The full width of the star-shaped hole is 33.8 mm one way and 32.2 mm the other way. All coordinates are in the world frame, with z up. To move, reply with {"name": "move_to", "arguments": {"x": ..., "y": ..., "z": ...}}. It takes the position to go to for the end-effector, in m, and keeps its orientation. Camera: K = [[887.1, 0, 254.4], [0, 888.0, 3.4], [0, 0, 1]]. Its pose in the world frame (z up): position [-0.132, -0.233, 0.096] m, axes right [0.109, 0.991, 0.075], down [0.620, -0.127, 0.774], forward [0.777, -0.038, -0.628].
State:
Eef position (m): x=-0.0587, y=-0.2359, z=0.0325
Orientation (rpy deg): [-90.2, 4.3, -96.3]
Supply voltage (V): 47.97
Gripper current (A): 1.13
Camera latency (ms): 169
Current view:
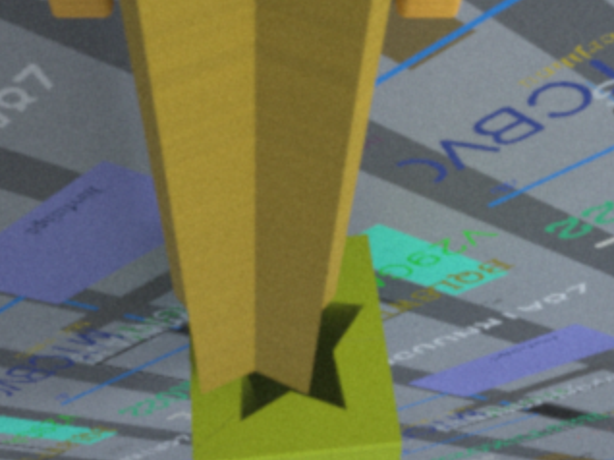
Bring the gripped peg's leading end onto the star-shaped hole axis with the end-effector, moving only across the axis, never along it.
{"name": "move_to", "arguments": {"x": -0.0587, "y": -0.2300, "z": 0.0364}}
